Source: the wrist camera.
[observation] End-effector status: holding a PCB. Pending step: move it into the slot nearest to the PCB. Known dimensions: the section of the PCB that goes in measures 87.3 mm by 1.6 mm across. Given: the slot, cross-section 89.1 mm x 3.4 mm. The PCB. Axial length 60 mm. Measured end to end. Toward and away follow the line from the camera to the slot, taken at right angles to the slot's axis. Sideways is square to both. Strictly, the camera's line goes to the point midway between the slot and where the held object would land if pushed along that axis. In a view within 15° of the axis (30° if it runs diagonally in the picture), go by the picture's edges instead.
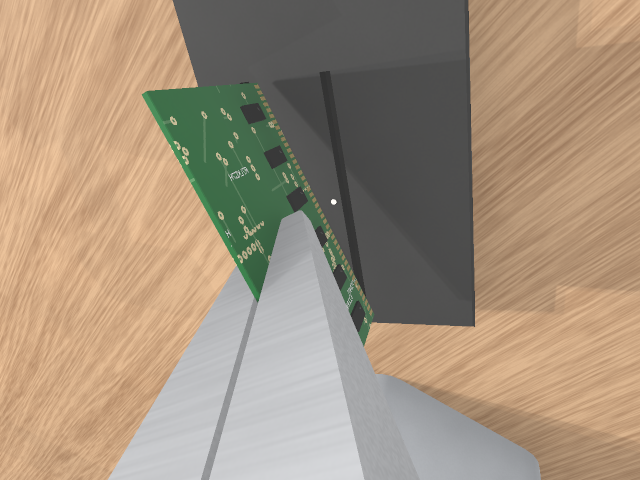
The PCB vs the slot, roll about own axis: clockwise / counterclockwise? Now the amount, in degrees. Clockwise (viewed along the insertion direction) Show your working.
Across its leading end, its midline runs from (258, 90) to (369, 309)
Matched to the slot, that would run from (300, 75) to (331, 315)
So it's rolled about 20° counterclockwise
So: Counterclockwise, 20°

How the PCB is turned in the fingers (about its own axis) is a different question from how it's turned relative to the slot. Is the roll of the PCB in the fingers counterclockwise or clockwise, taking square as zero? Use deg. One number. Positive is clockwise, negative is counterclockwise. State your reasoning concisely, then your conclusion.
Across its leading end, its midline runs from (258, 90) to (369, 309)
Square in the fingers, that would run from (256, 91) to (372, 308)
So it's rolled about 1° clockwise
So: +1

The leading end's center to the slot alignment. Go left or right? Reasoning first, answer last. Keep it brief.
Leading end at (317, 205), slot at (346, 201)
Gap along the axis ≈ 10.7 mm
Pushed straight in, it lands at (325, 191)
Its miss has a component of 22.8 px left
Scale that way ≈ 2.82 px/mm
Offset = 22.8 / 2.82 = 8.1 mm
So: Right

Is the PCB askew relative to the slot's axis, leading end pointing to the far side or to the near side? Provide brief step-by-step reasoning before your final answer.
Leading end at (317, 205)
50 mm back along its center line: (262, 260)
If it were straight, that would be at (263, 296)
The difference has a component of 28.5 px to the near side
At about 3.02 px/mm, that's 28.5 / 3.02 = 9.4 mm
Its back end leans asin(9.4 / 50) = 11° that way, so its leading end points to the far side
So: Far side

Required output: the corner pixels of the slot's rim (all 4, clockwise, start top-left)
(319, 73), (330, 72), (366, 300), (358, 299)

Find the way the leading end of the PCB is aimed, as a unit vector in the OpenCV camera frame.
[0.26, -0.33, 0.91]

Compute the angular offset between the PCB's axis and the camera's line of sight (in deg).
22°

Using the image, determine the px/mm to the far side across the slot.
2.5
